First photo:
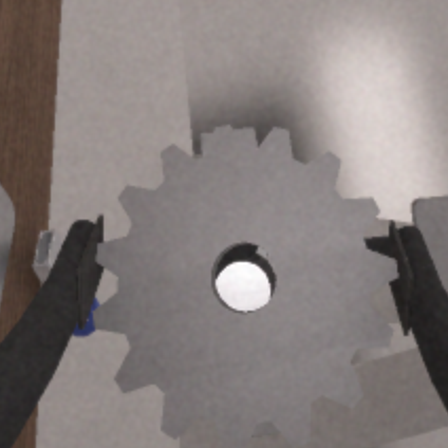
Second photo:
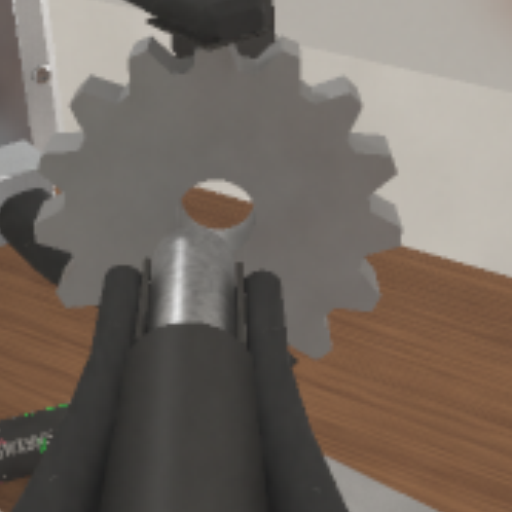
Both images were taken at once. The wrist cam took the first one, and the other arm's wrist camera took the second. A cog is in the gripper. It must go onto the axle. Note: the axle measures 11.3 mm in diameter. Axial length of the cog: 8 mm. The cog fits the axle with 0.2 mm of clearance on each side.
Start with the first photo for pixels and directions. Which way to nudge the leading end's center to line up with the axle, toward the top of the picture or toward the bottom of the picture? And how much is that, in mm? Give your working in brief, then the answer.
Leading end at (246, 277), axle at (242, 292)
Gap along the axis ≈ 11.0 mm
Pushed straight on, it lands at (246, 275)
Its miss has a component of 16.9 px toward the top of the picture
Scale that way ≈ 5.35 px/mm
Offset = 16.9 / 5.35 = 3.2 mm
So: 3.2 mm down
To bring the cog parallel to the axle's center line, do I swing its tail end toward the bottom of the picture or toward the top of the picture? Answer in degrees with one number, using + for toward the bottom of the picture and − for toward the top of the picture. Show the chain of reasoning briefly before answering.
Leading end at (246, 277)
10 mm back along its center line: (242, 277)
If it were straight, that would be at (246, 279)
The difference has a component of 2.0 px toward the top of the picture
At about 6.16 px/mm, that's 2.0 / 6.16 = 0.3 mm
Its tail end leans asin(0.3 / 10) = 2° that way, so its leading end points toward the bottom of the picture
So: 2
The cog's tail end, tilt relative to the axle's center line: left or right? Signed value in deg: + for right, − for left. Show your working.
Leading end at (246, 277)
10 mm back along its center line: (242, 277)
If it were straight, that would be at (246, 279)
The difference has a component of 3.5 px left
At about 5.7 px/mm, that's 3.5 / 5.7 = 0.6 mm
Its tail end leans asin(0.6 / 10) = 3° that way, so its leading end points right
So: -3
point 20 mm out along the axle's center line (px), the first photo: (241, 298)
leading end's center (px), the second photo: (216, 217)
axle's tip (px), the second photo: (193, 263)
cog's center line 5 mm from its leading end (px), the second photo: (217, 203)
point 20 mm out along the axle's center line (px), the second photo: (196, 194)
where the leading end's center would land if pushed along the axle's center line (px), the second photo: (216, 257)
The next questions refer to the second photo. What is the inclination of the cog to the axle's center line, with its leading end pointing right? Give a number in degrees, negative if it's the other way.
-2
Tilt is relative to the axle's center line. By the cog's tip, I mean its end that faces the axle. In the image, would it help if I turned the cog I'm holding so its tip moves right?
Yes
